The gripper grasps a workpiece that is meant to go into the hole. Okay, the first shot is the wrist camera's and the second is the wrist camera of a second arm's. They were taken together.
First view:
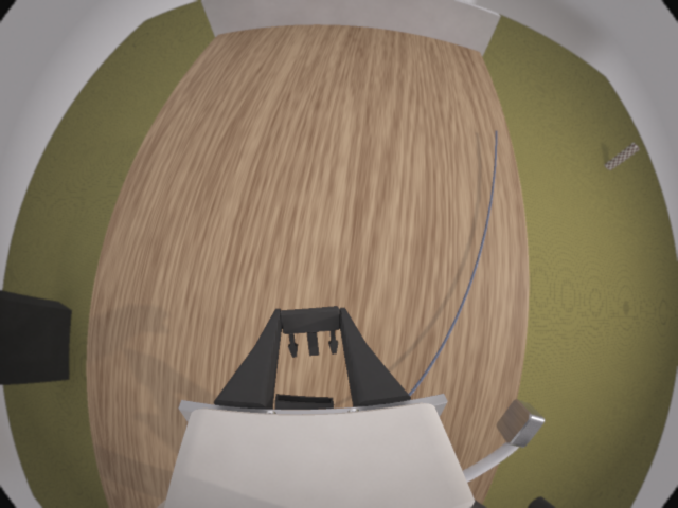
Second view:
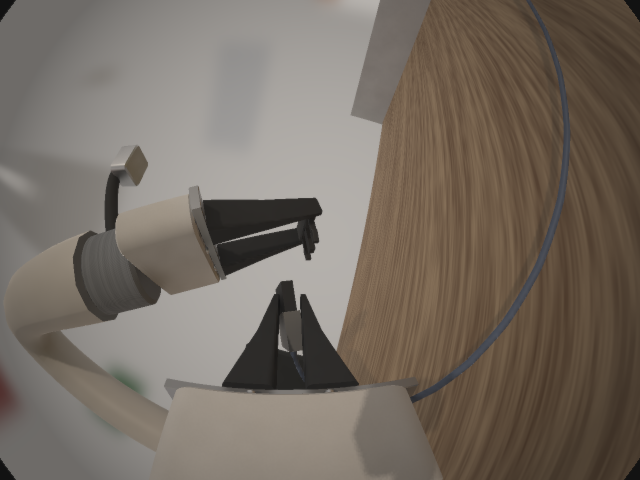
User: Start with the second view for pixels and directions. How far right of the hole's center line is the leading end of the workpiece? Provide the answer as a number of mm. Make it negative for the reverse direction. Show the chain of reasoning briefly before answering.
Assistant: Leading end at [312, 251], hole at [283, 285]
Gap along the axis ≈ 22.8 mm
Pushed straight in, it lands at [316, 280]
Its miss has a component of 34.2 px right
Scale that way ≈ 1.34 px/mm
Offset = 34.2 / 1.34 = 25.5 mm
Answer: 25.5
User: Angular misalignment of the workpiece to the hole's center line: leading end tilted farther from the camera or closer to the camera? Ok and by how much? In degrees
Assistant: Closer, 10°
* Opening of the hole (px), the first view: [304, 399]
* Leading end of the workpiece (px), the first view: [314, 354]
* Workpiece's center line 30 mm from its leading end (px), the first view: [310, 317]
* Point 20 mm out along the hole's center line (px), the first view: [306, 378]
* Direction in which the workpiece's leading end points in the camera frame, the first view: [0.05, 0.98, 0.20]
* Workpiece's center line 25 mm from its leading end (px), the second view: [306, 224]
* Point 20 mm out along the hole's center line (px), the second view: [279, 259]
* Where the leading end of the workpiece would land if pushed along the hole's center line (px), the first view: [311, 378]
